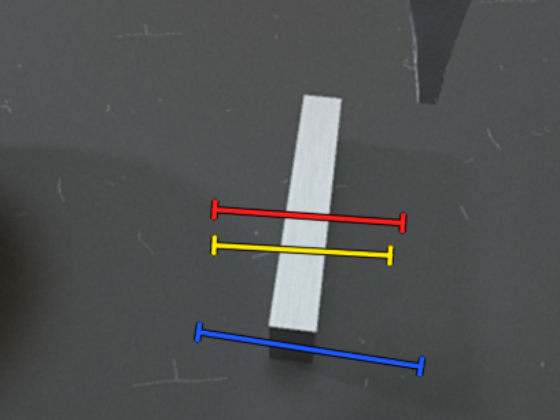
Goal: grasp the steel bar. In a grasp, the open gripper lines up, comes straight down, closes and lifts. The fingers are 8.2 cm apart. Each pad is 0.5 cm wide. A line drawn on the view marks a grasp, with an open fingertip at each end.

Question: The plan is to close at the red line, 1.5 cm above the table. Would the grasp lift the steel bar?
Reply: Yes.
